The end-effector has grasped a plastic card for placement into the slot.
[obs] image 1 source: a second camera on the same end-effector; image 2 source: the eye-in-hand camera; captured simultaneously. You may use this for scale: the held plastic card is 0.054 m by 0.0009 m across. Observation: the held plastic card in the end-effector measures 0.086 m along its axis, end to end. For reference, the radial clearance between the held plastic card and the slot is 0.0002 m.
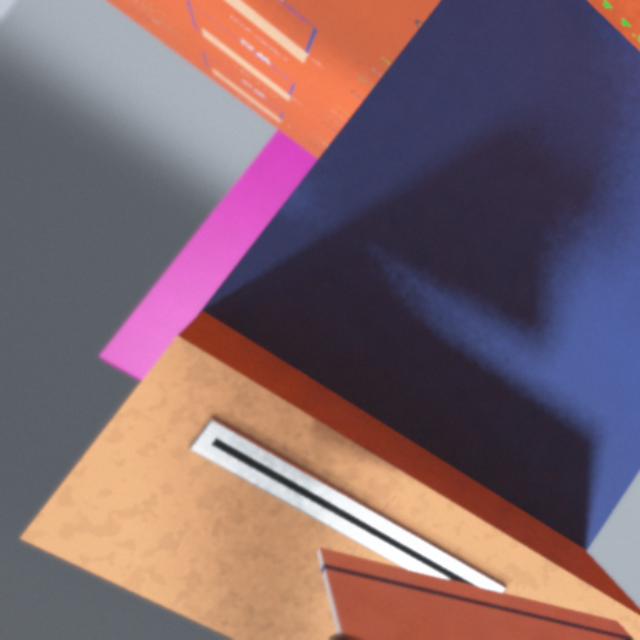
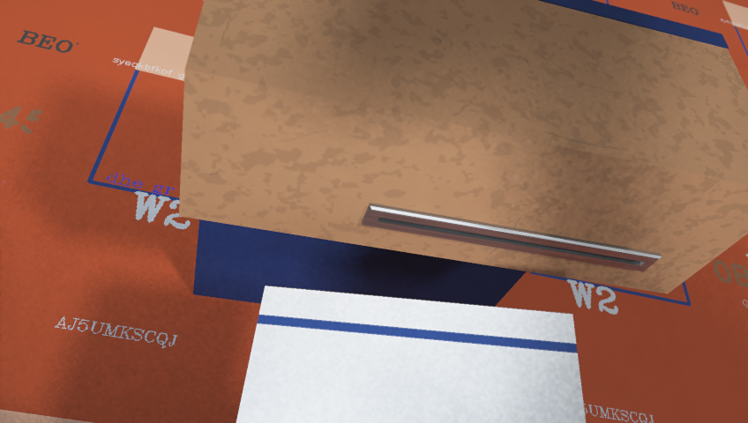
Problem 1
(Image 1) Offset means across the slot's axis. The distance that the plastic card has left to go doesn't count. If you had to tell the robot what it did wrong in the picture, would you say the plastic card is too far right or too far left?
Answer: I'd say it's too far right.
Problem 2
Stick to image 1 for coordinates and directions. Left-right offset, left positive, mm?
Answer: -13.5 mm
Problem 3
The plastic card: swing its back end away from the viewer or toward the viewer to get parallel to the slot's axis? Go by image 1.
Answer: toward
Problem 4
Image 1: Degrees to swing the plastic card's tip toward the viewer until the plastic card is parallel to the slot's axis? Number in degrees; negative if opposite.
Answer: -3
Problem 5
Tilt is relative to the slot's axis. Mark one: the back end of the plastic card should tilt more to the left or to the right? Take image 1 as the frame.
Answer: left
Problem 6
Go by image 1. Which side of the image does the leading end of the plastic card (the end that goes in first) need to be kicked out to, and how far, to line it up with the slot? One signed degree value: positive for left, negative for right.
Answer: -3°
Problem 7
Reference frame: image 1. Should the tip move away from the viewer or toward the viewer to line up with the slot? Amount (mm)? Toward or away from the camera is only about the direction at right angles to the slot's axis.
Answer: toward, 13.6 mm
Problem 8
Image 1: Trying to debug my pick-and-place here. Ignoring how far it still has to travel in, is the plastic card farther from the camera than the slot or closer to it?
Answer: Farther
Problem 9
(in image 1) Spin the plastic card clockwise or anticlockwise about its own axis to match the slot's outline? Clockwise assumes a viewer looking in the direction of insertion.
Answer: clockwise
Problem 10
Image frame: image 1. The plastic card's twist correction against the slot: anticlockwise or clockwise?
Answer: The twist correction is clockwise.
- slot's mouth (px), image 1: [360, 524]
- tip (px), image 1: [480, 589]
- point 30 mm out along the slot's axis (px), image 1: [381, 605]
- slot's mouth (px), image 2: [516, 242]
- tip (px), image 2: [418, 300]
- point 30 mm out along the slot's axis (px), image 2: [539, 397]
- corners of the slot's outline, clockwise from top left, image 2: [384, 218], [640, 261], [636, 264], [382, 222]
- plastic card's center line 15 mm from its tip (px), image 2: [414, 382]
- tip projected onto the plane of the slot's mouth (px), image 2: [416, 237]
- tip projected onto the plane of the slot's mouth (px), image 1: [463, 556]
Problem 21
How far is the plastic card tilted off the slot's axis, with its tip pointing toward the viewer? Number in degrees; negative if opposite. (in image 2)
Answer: -1
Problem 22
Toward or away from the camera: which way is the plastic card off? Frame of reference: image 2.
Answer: Toward the camera
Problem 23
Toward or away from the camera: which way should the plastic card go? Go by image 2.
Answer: Away from the camera
